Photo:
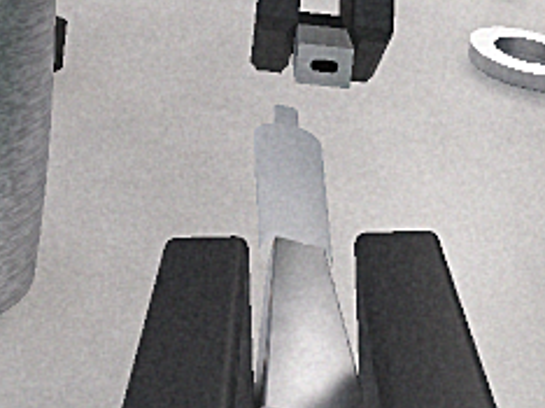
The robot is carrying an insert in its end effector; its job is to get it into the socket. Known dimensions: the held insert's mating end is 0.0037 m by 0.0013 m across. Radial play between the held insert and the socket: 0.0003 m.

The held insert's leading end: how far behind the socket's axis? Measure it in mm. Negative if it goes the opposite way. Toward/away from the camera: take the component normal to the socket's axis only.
5.6
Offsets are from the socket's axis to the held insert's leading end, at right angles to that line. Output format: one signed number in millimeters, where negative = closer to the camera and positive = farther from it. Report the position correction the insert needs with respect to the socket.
-5.6
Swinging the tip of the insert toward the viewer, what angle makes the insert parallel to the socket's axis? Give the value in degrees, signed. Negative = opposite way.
-1
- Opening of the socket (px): [324, 66]
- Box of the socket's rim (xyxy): [310, 58, 338, 73]
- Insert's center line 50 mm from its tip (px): [297, 277]
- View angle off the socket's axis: 15 deg
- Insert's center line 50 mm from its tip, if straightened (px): [294, 269]
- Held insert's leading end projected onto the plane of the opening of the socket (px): [285, 110]
